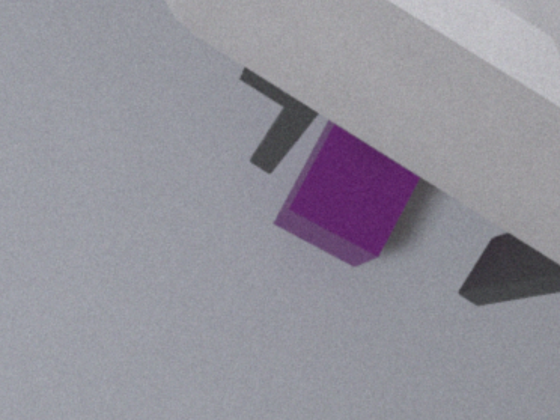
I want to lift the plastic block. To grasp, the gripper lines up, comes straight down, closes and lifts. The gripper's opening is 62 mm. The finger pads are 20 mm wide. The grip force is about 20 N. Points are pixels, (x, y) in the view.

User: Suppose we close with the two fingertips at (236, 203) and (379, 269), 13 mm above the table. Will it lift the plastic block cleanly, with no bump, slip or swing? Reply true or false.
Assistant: true
